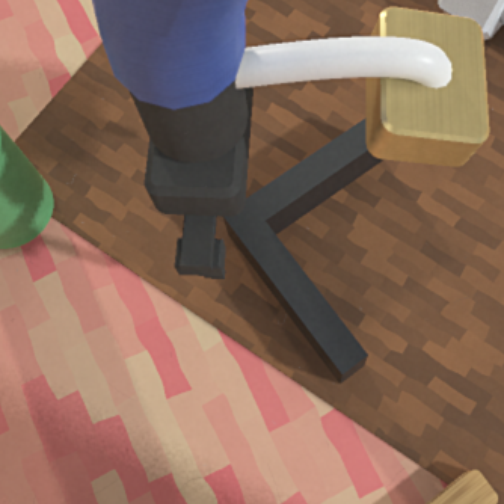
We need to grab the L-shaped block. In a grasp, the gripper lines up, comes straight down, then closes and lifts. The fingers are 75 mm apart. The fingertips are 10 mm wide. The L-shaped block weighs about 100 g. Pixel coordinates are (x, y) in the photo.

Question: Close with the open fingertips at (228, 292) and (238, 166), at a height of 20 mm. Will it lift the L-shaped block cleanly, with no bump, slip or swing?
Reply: No
